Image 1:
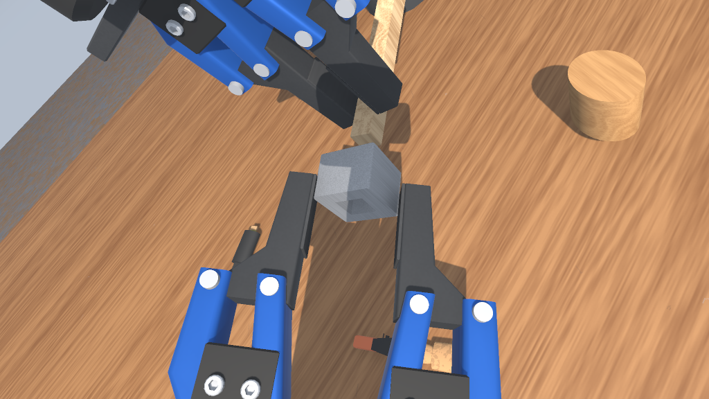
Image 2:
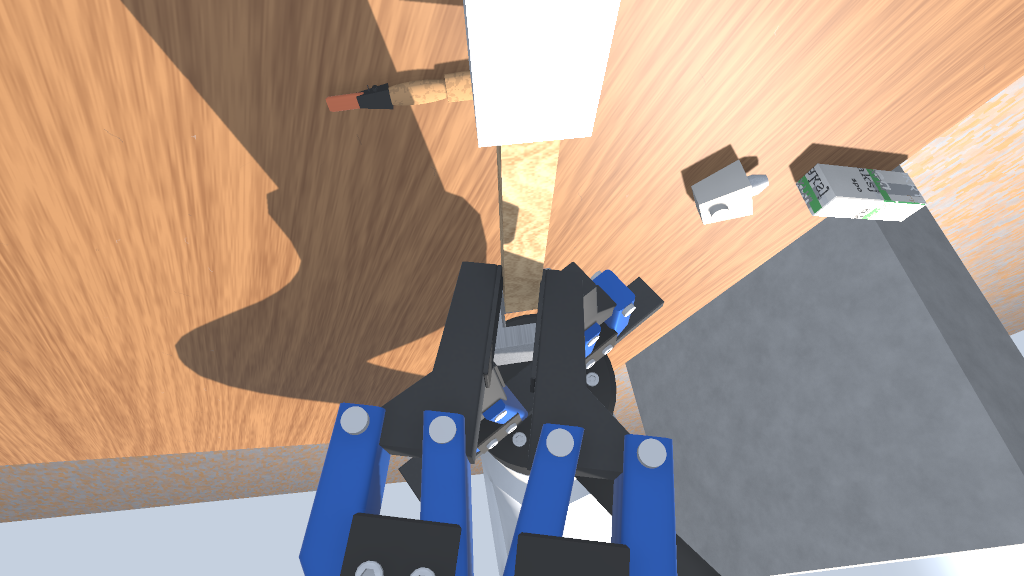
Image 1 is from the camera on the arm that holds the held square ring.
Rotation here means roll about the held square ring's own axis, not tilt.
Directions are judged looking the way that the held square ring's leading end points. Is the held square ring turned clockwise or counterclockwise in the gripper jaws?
Counterclockwise
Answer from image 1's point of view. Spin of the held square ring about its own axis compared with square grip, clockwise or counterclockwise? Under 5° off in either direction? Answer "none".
Counterclockwise
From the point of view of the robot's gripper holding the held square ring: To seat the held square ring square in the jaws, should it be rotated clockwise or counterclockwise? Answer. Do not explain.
Clockwise
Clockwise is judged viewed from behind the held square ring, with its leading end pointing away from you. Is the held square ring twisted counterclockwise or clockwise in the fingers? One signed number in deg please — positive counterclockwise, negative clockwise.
31
